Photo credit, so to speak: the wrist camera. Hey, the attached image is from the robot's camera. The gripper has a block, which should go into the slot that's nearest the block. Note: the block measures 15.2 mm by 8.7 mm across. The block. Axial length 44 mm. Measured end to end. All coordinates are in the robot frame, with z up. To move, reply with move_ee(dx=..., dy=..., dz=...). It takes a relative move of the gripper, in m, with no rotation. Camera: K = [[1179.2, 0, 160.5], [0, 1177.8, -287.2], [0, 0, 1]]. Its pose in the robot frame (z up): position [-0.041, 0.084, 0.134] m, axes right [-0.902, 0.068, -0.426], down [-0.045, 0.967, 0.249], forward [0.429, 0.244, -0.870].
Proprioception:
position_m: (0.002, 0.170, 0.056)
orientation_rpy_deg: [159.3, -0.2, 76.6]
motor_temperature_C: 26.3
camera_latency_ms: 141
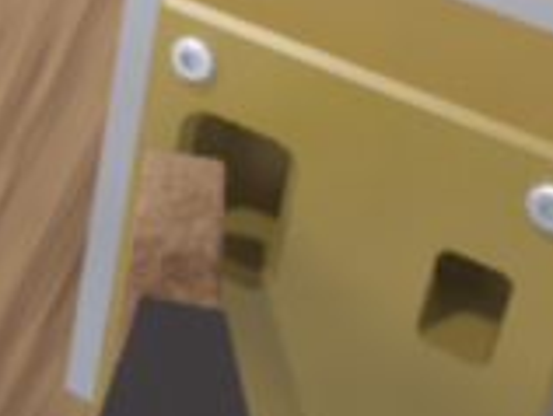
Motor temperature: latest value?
26.3 C
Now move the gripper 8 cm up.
move_ee(dx=0.000, dy=0.000, dz=0.080)
